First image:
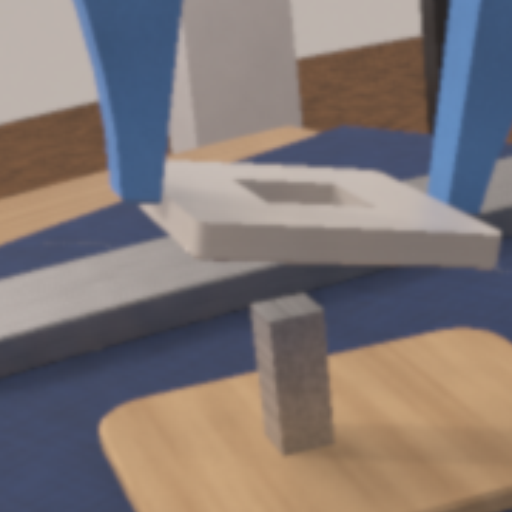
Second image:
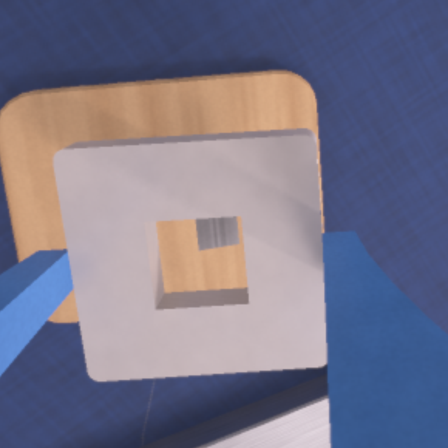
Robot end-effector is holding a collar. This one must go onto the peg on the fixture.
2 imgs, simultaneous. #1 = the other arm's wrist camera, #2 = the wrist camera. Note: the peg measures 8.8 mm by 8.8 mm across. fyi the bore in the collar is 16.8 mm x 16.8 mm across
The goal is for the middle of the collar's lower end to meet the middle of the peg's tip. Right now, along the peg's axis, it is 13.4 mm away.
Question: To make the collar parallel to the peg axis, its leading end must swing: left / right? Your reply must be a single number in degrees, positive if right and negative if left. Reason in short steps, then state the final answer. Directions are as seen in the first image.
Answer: Leading end at (298, 225)
10 mm back along its center line: (306, 159)
If it were straight, that would be at (292, 159)
The difference has a component of 14.1 px right
At about 6.88 px/mm, that's 14.1 / 6.88 = 2.0 mm
Its back end leans asin(2.0 / 10) = 12° that way, so its leading end points left
Answer: 12

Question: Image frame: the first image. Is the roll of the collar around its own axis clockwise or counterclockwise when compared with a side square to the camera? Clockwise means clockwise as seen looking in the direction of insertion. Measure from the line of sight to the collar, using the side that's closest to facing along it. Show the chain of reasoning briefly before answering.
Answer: Across its leading end, its midline runs from (153, 221) to (431, 230)
Square to the camera, that would run from (150, 208) to (446, 243)
So it's rolled about 22° counterclockwise
Answer: counterclockwise

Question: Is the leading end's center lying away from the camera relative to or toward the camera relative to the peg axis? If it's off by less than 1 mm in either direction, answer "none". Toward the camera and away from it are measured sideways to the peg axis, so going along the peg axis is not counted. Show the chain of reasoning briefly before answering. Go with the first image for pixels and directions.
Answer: The first image: leading end at (298, 225), peg at (286, 307)
The second image: leading end at (204, 249), peg at (217, 228)
Let g be the gap along the axis, d the offset away from the first image's camera, and s the offset to the right in the first image
s ≈ 2.9 mm
In the first image it looks 11.9 mm out along the axis: 0.94 g + 0.35 d = 11.9
In the second image it looks 3.4 mm out along the axis: 0.43 g + 0.88 d - 0.22 s = 3.4
Solving: g = 13.4 mm, d = -2.0 mm
Answer: toward

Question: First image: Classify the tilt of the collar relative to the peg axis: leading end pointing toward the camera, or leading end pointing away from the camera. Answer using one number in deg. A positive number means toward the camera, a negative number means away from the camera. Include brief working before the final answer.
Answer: If it were straight, the collar would be seen about 74° from end-on
It's seen about 78° from end-on
Its back end leans 78 - 74 = 4° away from the camera, so its leading end points toward the camera
Answer: 4
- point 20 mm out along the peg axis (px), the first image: (274, 181)
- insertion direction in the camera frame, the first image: [0.09, 0.90, 0.43]
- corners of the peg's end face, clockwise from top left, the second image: (194, 213), (236, 206), (239, 244), (198, 250)
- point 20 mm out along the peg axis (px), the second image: (218, 279)
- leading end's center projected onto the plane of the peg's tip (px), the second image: (205, 218)
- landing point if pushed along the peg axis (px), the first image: (306, 309)
